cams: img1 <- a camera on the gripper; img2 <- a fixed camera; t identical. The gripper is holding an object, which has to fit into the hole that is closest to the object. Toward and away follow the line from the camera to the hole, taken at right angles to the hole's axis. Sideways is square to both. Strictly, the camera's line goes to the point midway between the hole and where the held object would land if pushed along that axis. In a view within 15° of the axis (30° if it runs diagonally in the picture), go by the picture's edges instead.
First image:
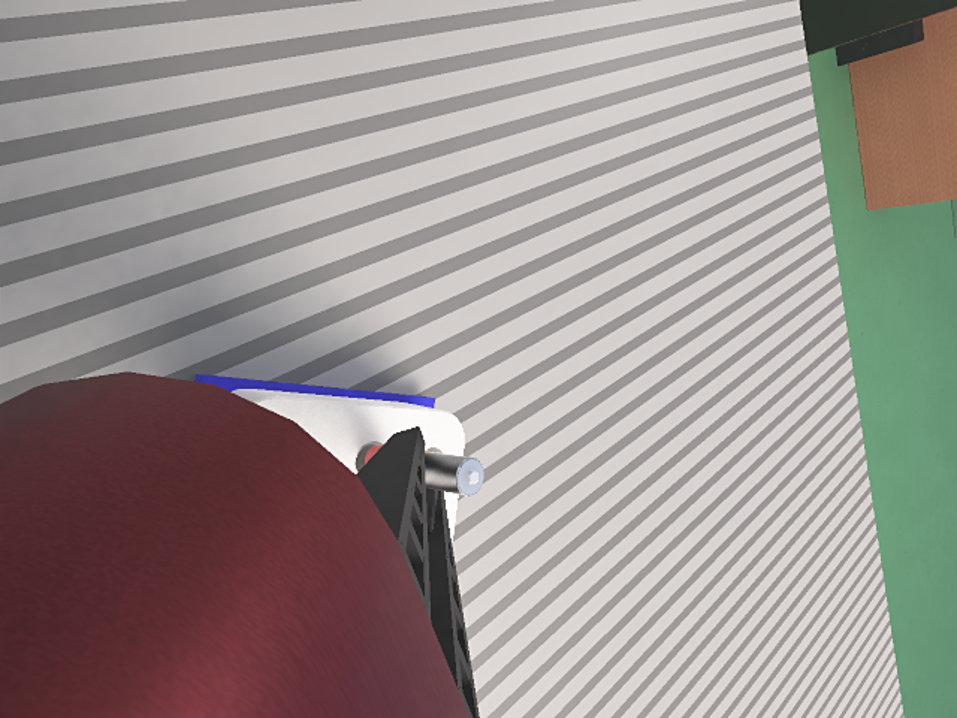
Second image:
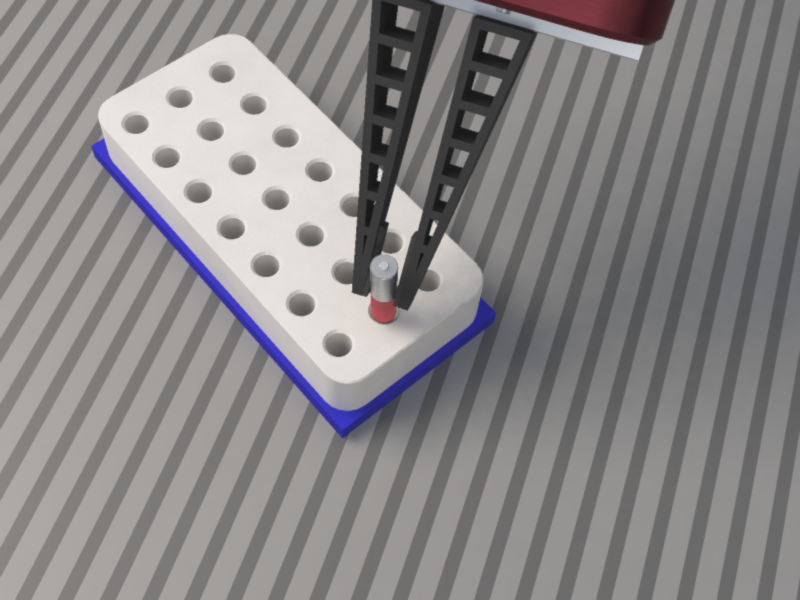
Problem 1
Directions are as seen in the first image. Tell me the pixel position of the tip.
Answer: [377, 460]
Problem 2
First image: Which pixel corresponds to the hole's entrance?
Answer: [372, 461]
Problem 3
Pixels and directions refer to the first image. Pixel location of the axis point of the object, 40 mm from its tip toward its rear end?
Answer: [461, 475]
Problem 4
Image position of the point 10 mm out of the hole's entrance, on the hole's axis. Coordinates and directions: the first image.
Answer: [387, 467]
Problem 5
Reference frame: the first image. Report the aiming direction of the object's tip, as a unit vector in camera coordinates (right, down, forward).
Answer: [-0.69, 0.02, 0.72]
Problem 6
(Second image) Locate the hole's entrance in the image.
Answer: [384, 310]
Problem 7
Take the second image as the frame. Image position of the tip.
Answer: [383, 310]
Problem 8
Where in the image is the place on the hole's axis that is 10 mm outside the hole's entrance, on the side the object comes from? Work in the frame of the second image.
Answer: [385, 298]
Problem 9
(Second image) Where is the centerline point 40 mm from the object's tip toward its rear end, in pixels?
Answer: [384, 271]
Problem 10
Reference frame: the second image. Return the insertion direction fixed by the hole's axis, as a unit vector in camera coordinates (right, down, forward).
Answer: [-0.05, 0.49, 0.87]
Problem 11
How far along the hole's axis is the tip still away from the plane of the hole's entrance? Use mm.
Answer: 2 mm
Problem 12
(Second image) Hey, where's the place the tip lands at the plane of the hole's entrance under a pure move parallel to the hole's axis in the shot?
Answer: [383, 312]
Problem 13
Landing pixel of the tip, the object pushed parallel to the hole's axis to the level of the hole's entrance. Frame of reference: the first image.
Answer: [375, 460]
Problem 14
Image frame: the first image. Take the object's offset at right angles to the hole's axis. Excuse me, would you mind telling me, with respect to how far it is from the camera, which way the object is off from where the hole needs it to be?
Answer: Too far from the camera
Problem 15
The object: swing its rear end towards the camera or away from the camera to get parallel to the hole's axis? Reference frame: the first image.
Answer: towards
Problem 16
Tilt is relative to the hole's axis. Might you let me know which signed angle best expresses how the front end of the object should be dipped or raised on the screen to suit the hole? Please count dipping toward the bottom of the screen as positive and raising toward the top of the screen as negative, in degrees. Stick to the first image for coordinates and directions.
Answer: -6°
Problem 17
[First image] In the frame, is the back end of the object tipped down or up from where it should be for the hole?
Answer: up
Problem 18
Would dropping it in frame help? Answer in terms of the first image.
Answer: Yes
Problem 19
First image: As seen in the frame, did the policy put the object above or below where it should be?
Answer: Above
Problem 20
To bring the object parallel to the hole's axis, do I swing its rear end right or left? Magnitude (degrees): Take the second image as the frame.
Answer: right, 1°
